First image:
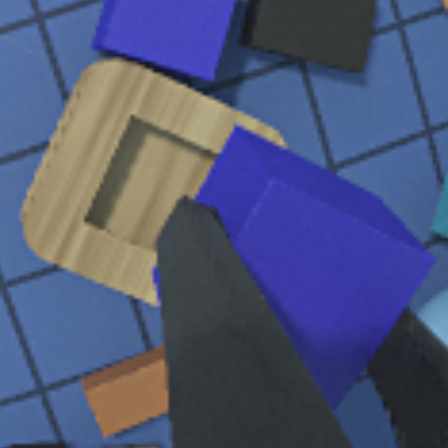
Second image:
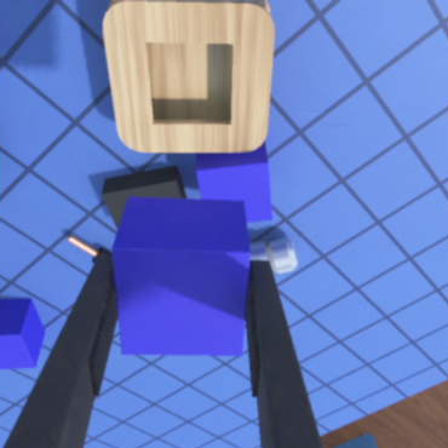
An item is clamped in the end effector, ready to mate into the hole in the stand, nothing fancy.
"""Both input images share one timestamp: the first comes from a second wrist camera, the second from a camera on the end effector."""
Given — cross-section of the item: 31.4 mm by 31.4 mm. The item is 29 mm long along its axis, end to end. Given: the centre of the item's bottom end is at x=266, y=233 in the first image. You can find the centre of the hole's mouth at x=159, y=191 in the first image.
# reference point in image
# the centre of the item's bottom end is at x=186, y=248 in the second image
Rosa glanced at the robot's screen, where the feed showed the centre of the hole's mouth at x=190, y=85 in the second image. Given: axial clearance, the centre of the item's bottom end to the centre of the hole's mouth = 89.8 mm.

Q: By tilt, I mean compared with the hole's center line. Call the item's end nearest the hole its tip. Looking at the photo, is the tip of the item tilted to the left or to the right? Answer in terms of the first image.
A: To the right.
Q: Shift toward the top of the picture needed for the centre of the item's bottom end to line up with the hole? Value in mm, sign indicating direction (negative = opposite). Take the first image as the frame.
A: -6.7
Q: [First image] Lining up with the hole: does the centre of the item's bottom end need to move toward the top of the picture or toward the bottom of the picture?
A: down
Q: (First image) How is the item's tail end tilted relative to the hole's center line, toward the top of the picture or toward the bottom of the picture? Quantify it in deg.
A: down, 10.9°
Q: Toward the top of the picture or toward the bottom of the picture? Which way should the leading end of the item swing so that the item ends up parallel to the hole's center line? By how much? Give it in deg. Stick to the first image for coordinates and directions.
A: down, 10.9°
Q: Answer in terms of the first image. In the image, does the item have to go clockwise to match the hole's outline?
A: No.
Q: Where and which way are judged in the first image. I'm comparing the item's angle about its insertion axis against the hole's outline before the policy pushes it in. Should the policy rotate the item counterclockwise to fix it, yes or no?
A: Yes.
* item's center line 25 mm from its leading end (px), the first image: x=300, y=295
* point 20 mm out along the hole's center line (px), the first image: x=174, y=204
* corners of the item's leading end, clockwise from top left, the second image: x=128, y=196, x=244, y=200, x=238, y=294, x=134, y=292
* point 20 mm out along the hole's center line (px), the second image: x=190, y=109
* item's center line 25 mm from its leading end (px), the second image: x=182, y=297
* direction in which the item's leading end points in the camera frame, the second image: [-0.05, -0.55, 0.83]
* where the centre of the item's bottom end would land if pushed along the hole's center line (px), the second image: x=191, y=103
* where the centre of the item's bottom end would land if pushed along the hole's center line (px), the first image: x=170, y=168
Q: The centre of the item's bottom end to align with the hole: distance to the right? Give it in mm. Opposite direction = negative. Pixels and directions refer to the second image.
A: -0.6
